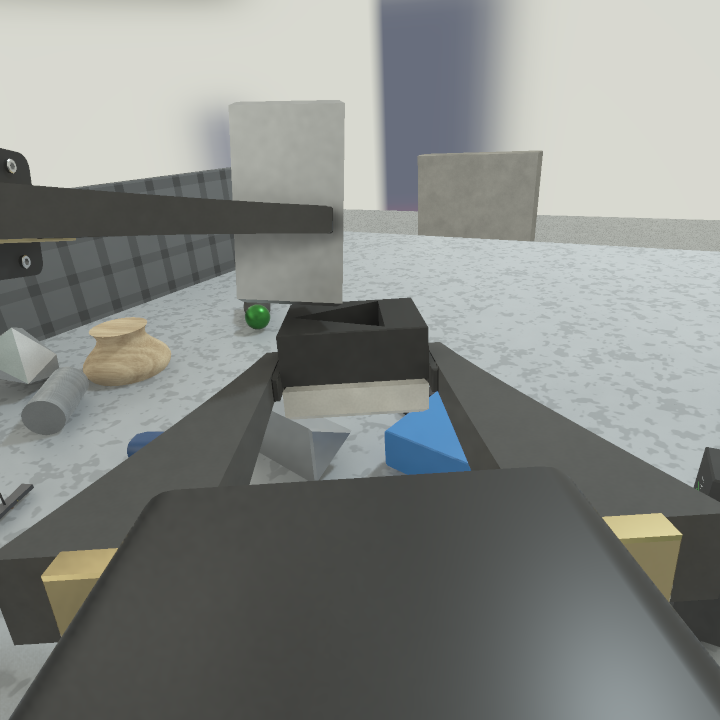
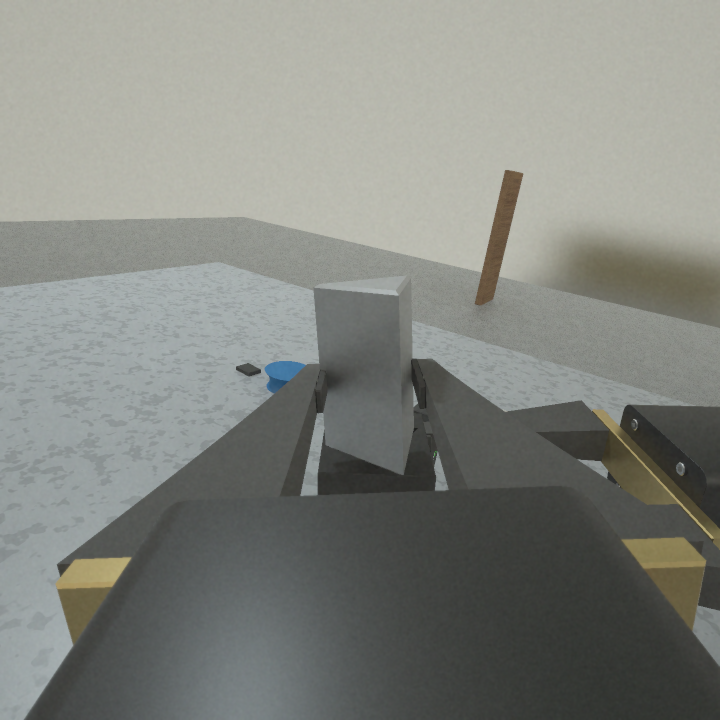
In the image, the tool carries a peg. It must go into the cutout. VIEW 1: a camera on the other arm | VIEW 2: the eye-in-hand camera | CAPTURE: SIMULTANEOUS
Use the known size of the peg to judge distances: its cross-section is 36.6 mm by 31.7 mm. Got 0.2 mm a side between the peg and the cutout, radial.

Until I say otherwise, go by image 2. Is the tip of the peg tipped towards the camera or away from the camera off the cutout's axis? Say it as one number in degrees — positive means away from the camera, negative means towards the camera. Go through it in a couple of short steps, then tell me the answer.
If it were straight, the peg would be seen about 58° from end-on
It's seen about 62° from end-on
Its back end leans 62 - 58 = 4° away from the camera, so its tip points towards the camera
Answer: -4
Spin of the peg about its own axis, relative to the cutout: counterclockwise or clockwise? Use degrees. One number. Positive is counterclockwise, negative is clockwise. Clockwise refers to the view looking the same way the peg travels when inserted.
+19
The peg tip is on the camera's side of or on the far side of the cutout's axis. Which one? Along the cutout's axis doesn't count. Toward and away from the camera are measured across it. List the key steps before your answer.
Image 2: tip at (380, 450), cutout at (375, 439)
Image 1: tip at (297, 300), cutout at (351, 314)
Let g be the gap along the axis, d the offset away from image 2's camera, and s the offset to the right in image 2
s ≈ 2.3 mm
In image 2 it looks -4.0 mm out along the axis: 0.86 g + 0.51 d = -4.0
In image 1 it looks -18.7 mm across the axis (right is positive): 1.0 d - 0.06 s = -18.7
Solving: g = 6.4 mm, d = -18.6 mm
Answer: camera's side
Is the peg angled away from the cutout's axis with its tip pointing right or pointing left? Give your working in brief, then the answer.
Tip at (380, 450)
50 mm back along its center line: (375, 318)
If it were straight, that would be at (388, 321)
The difference has a component of 13.3 px left
At about 2.97 px/mm, that's 13.3 / 2.97 = 4.5 mm
Its back end leans asin(4.5 / 50) = 5° that way, so its tip points right
Answer: right
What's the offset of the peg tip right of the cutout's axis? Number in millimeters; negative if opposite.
+2.3
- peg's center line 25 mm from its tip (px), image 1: (296, 227)
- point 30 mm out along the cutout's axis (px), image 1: (346, 229)
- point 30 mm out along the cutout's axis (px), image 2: (379, 372)
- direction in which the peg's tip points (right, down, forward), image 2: [0.05, 0.95, 0.30]
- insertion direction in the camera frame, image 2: [-0.04, 0.93, 0.37]
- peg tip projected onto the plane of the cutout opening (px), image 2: (379, 465)
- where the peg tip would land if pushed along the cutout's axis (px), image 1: (299, 318)
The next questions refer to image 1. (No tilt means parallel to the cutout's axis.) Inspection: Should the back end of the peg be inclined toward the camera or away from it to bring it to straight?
The back end should be inclined 5° toward the camera.
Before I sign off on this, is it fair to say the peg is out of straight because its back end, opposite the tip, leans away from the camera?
Yes
